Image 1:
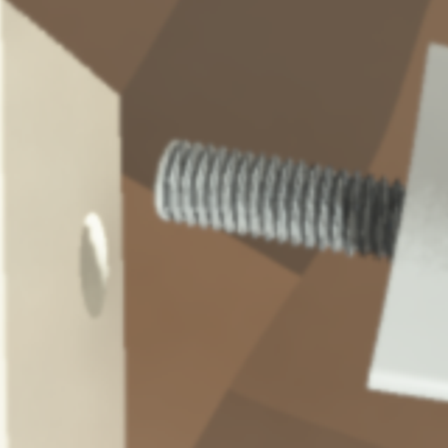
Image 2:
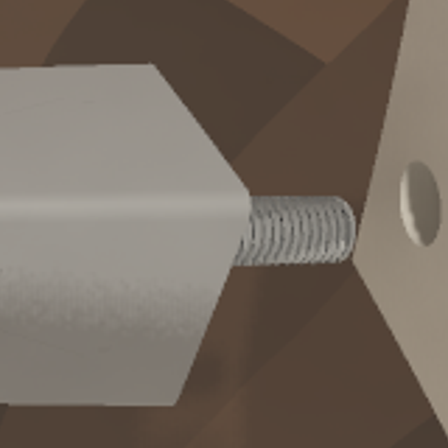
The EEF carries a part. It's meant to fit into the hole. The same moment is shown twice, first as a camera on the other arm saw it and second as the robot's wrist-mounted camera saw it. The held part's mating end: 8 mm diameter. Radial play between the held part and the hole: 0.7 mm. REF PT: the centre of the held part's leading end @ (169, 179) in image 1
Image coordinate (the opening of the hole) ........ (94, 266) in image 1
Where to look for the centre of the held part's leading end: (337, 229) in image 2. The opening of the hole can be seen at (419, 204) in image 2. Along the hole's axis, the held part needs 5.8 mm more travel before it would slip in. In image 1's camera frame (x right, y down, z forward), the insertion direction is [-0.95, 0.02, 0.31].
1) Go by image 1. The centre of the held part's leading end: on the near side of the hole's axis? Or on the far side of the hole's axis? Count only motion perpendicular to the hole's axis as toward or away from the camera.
Far side

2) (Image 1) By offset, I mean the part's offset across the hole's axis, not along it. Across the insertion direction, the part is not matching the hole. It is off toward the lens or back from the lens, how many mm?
Back from the lens, 7 mm.

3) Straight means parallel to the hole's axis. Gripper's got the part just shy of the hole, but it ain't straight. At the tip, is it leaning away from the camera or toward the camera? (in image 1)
Away

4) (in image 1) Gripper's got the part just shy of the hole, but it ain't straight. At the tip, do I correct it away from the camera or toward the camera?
Toward

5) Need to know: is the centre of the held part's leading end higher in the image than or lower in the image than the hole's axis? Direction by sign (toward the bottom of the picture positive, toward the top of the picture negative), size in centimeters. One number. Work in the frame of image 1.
-0.8

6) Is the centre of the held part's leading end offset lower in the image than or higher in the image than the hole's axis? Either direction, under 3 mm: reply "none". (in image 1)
Higher
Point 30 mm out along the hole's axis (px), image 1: (434, 258)
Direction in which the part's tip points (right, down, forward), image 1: [-0.88, -0.20, 0.42]
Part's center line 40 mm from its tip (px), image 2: (8, 233)
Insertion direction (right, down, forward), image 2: [0.99, -0.11, 0.12]
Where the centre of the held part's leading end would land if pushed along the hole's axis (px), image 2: (380, 224)
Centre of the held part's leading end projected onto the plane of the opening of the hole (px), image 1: (110, 182)
